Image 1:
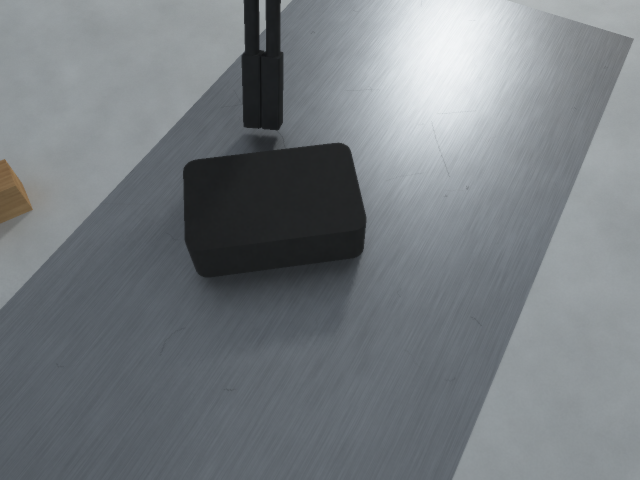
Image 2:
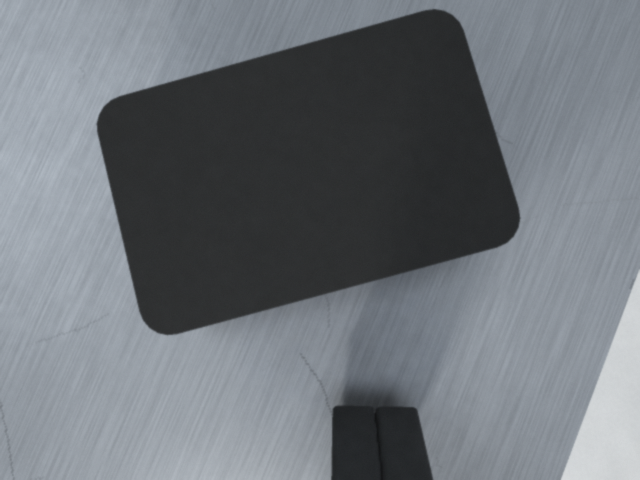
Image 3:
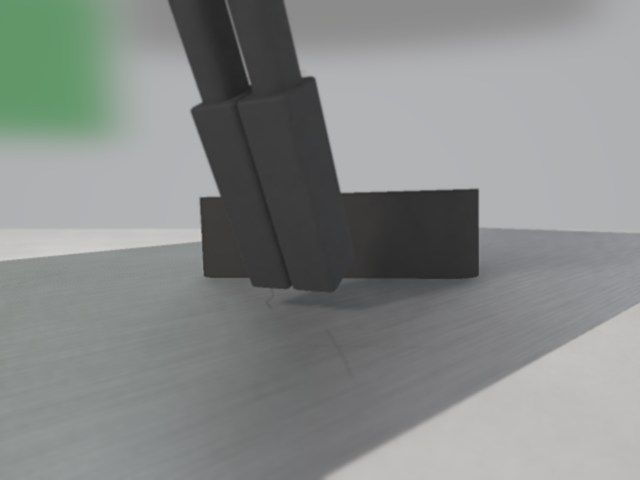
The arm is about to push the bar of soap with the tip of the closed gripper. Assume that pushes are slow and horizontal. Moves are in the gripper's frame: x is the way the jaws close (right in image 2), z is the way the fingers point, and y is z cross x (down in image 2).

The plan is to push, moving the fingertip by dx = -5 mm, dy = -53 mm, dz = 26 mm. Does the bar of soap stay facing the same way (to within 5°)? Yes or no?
No
